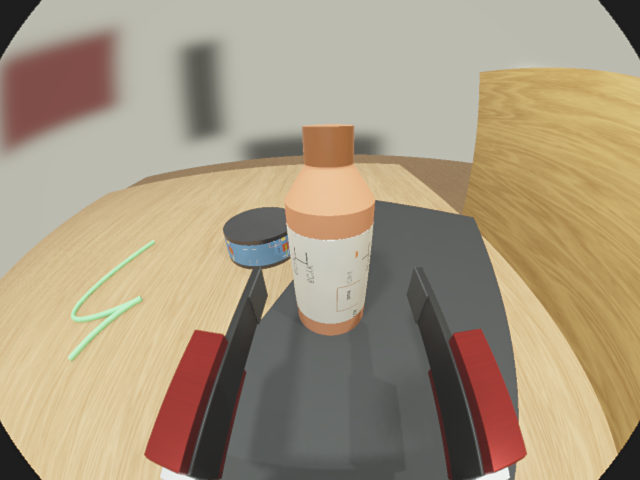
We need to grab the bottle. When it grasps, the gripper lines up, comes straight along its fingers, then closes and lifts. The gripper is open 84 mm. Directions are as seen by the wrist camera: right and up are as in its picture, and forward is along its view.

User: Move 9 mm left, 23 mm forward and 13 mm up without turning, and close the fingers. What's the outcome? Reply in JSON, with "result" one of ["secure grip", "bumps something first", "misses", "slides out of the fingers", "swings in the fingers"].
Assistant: {"result": "secure grip"}

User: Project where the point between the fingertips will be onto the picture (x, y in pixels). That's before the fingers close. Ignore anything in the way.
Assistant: (322, 256)

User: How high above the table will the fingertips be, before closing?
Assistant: 59 mm

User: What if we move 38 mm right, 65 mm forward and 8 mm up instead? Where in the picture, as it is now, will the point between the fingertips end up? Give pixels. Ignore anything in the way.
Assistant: (376, 258)

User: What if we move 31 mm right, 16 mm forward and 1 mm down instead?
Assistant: (384, 279)

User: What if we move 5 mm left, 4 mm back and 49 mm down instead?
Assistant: (328, 362)

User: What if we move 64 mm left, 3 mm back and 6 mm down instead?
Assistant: (227, 291)
